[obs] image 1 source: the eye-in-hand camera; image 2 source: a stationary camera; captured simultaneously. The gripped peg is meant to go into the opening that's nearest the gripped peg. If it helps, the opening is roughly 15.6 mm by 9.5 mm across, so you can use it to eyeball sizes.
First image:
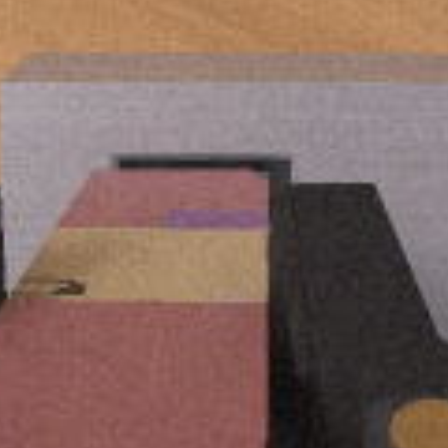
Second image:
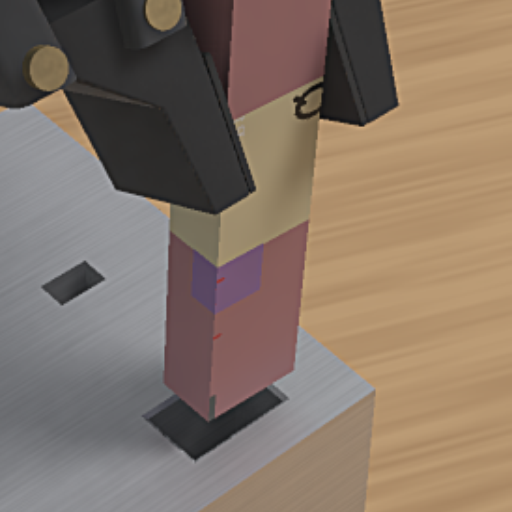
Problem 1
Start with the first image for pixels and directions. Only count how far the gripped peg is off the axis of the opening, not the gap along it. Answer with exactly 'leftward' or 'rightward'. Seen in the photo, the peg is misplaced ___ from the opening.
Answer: leftward

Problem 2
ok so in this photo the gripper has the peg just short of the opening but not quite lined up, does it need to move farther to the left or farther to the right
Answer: farther to the right

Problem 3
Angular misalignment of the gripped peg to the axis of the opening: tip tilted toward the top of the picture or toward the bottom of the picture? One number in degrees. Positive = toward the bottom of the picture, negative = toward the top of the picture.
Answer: -1

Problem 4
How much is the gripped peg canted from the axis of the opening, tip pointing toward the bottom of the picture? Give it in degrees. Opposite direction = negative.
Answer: -1

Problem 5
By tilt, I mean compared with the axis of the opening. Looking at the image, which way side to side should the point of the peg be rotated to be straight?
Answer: Left

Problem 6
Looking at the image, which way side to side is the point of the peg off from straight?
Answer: Right

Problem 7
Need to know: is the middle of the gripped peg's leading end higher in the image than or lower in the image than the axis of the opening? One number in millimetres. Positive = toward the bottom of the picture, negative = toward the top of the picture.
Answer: 0.0

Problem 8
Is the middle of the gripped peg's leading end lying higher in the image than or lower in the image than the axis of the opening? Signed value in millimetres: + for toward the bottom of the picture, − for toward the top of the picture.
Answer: 0.0

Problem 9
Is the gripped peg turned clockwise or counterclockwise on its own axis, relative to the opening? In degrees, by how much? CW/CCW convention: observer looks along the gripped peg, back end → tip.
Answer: 0°

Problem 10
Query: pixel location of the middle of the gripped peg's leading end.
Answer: (180, 220)

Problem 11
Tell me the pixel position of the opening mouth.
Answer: (205, 212)

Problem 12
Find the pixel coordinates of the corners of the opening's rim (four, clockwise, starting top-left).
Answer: (117, 160), (292, 160), (291, 264), (117, 264)

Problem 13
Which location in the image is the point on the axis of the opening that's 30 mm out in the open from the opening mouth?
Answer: (221, 278)

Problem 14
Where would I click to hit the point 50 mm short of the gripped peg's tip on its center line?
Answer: (135, 379)

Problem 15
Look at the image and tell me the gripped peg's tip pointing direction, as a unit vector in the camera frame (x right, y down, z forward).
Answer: [0.08, -0.16, 0.98]

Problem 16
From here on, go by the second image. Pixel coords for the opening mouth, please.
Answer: (216, 407)

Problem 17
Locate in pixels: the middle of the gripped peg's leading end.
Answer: (229, 376)

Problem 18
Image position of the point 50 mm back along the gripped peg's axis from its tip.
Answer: (250, 74)

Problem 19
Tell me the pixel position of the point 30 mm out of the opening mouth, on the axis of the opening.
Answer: (216, 251)

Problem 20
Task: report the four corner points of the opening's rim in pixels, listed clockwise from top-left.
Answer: (147, 416), (236, 358), (283, 398), (194, 458)

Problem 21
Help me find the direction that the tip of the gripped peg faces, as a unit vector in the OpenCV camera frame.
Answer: [-0.13, 0.69, 0.71]

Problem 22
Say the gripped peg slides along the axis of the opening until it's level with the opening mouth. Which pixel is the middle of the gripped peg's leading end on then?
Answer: (229, 398)

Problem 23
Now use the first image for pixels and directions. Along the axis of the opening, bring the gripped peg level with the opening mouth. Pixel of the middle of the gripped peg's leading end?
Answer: (179, 212)
